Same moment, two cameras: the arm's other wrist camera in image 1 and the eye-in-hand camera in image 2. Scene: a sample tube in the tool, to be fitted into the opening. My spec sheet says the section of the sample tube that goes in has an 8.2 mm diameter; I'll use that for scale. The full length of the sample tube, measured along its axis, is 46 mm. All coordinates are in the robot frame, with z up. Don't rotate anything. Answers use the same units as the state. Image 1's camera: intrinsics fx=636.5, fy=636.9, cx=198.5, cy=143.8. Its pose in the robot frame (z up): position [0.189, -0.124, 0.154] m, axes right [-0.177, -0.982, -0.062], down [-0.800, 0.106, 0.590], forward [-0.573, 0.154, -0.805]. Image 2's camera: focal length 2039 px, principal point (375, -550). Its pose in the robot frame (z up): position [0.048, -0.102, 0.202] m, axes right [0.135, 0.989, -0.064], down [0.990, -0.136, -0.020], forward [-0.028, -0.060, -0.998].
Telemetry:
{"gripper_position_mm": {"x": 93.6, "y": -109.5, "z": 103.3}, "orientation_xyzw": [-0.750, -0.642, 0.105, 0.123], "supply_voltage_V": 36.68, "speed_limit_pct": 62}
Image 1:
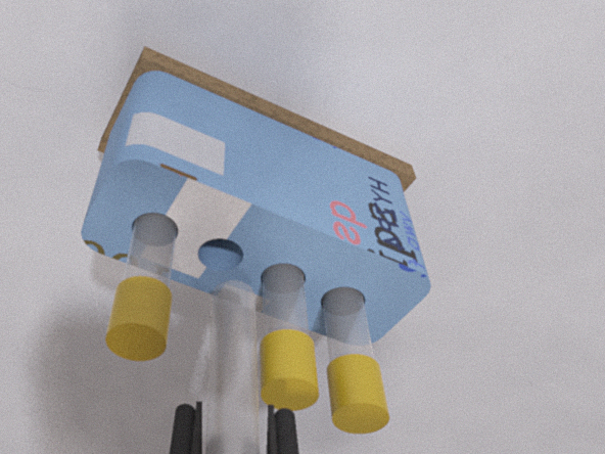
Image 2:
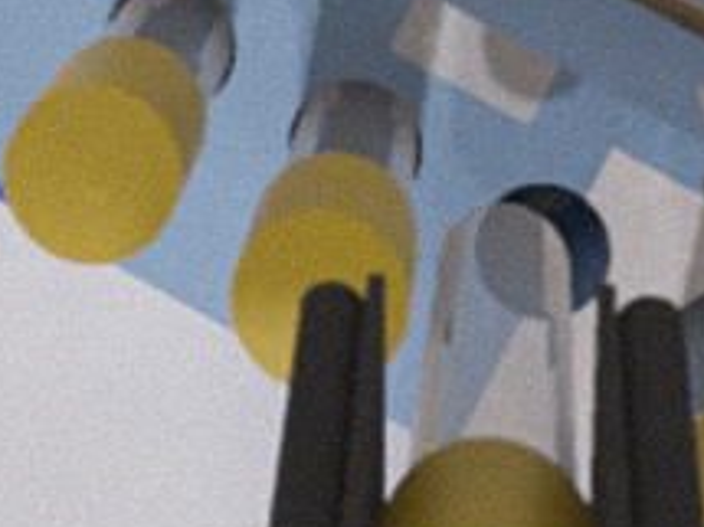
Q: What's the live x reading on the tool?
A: 93.6

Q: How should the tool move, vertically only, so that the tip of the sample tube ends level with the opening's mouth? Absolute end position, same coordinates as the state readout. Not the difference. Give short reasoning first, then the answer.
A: Now at {"x": 93.6, "y": -109.5, "z": 103.3}
Move by {"x": 0.0, "y": 0.0, "z": -7.9}
x: 93.6 + 0.0 = 93.6
y: -109.5 + 0.0 = -109.5
z: 103.3 - 7.9 = 95.4
=> {"x": 93.6, "y": -109.5, "z": 95.4}

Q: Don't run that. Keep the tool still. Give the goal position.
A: {"x": 93.6, "y": -109.5, "z": 103.3}
